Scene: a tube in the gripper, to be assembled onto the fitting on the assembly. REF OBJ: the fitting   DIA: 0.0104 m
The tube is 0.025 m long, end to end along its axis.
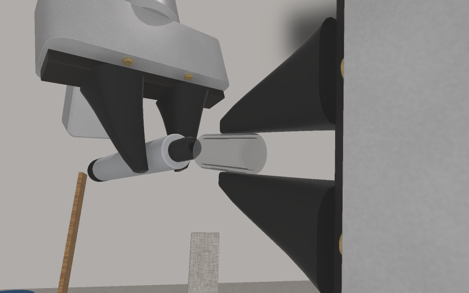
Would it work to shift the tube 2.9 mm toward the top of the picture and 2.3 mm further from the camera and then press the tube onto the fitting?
No. Tilt the tube's rear end 9° toward the top of the picture and 3° further from the camera, pivoting on its leading end. Then make that move, and slide it straight on.
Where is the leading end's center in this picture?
(206, 151)
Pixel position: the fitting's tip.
(193, 147)
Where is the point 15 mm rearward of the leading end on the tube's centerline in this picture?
(232, 152)
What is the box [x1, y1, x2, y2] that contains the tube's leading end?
[192, 134, 220, 168]
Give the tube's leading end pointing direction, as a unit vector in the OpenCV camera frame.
[-0.68, -0.01, 0.73]
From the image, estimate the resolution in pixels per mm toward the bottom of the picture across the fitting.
2.3
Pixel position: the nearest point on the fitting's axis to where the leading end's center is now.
(209, 143)
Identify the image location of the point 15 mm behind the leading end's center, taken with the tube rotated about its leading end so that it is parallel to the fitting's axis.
(233, 145)
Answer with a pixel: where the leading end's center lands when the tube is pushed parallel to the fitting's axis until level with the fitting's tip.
(191, 154)
